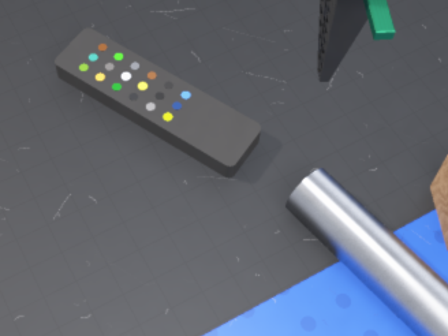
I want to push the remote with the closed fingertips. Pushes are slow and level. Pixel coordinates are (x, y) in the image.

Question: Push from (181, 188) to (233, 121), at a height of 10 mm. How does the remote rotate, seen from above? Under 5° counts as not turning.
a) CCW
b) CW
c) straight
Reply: a

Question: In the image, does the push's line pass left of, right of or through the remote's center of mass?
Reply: Right of it

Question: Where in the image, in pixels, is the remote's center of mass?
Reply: (155, 99)

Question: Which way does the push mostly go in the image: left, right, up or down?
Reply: up
